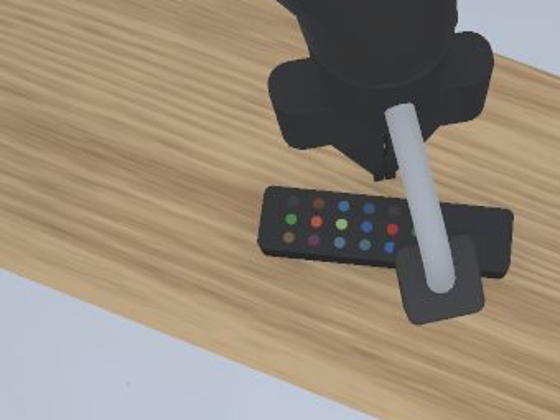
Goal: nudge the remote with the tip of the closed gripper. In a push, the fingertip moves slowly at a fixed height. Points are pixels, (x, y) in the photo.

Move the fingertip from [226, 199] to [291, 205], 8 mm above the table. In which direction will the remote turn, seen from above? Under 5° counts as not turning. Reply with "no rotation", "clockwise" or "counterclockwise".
no rotation
